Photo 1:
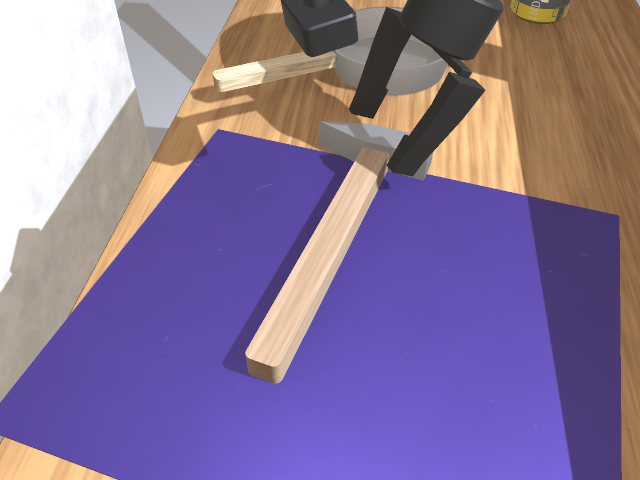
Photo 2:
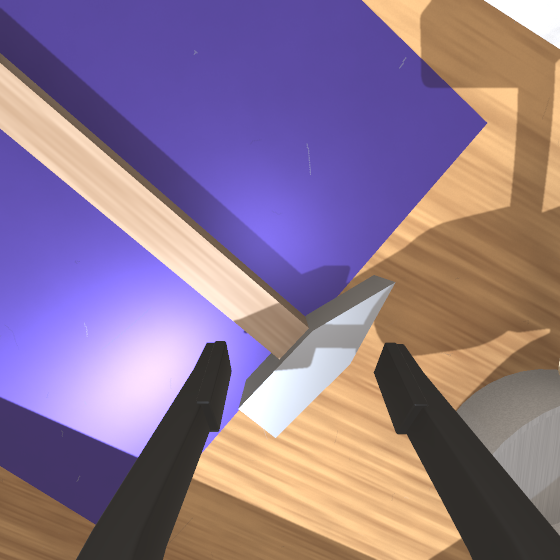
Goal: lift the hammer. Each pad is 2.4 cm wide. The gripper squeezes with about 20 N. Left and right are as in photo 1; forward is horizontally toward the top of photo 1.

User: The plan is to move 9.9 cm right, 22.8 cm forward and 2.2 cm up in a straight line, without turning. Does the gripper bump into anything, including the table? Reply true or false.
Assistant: true
